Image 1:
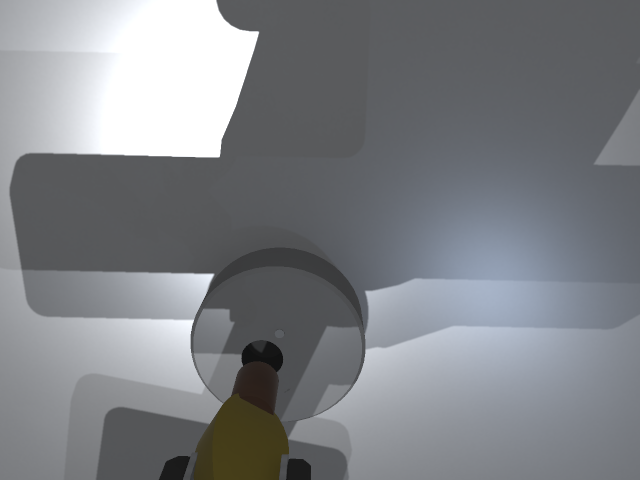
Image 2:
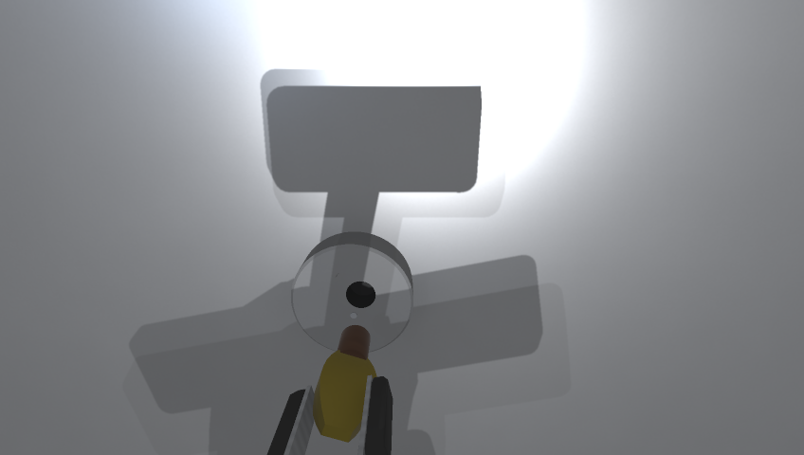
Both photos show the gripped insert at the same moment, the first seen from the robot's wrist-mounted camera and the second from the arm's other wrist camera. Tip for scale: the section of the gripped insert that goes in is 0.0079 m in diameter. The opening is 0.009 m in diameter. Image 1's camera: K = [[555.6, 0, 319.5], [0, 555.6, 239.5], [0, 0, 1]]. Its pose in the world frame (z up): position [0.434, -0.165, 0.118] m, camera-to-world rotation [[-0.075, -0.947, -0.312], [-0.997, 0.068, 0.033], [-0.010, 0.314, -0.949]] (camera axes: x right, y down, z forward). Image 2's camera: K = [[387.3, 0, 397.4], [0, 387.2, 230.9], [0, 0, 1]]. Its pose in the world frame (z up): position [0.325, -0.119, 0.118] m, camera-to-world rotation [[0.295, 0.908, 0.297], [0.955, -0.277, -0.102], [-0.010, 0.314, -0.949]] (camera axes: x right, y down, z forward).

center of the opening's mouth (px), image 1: (262, 358)
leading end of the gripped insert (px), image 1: (257, 379)
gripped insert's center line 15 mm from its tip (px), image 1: (246, 430)
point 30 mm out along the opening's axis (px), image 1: (242, 454)
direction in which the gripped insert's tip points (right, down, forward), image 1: [0.01, -0.31, 0.95]
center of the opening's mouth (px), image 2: (360, 294)
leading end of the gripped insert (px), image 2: (355, 337)
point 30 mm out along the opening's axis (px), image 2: (347, 356)
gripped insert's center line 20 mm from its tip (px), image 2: (345, 389)
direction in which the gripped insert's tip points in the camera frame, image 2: [0.01, -0.31, 0.95]
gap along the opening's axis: 15.2 mm
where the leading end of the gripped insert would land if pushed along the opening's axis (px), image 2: (361, 308)
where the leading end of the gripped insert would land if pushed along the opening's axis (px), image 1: (266, 339)

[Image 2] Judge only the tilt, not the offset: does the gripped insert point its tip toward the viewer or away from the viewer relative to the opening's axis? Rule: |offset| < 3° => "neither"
neither

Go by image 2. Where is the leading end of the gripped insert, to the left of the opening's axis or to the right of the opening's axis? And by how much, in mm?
right, 1.1 mm

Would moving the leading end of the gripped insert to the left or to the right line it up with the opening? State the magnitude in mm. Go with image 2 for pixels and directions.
left, 1.1 mm

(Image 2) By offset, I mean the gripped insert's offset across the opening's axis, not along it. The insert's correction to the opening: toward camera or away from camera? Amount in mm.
Toward camera, 4.6 mm.

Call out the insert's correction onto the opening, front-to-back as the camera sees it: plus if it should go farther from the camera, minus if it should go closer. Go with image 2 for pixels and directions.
-4.6 mm
